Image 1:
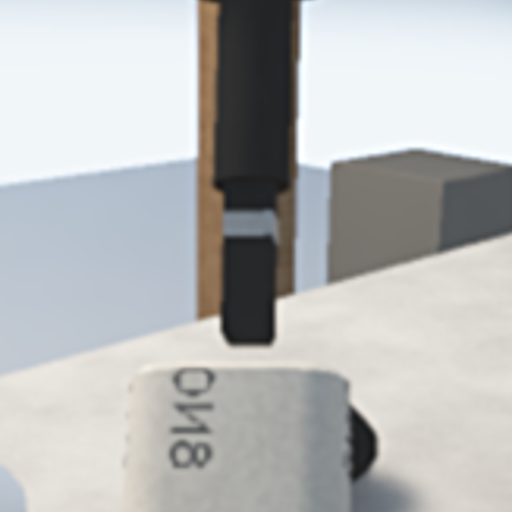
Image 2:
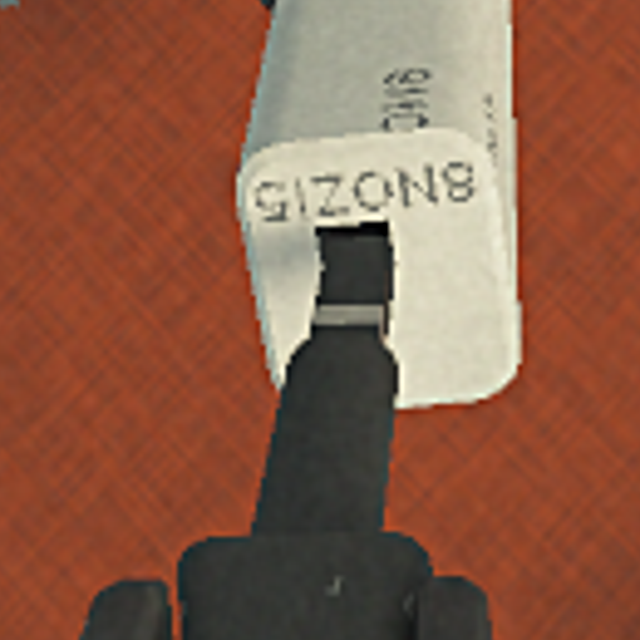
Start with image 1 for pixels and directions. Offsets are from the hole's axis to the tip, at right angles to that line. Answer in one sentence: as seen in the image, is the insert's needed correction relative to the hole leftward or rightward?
Its needed correction is rightward.
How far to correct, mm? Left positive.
-1.0 mm
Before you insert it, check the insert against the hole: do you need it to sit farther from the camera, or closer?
Farther
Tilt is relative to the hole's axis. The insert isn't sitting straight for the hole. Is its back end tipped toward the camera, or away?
Toward
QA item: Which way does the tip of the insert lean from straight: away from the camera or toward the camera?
The tip leans 7° away from the camera.
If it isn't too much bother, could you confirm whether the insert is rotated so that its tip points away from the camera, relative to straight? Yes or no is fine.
Yes
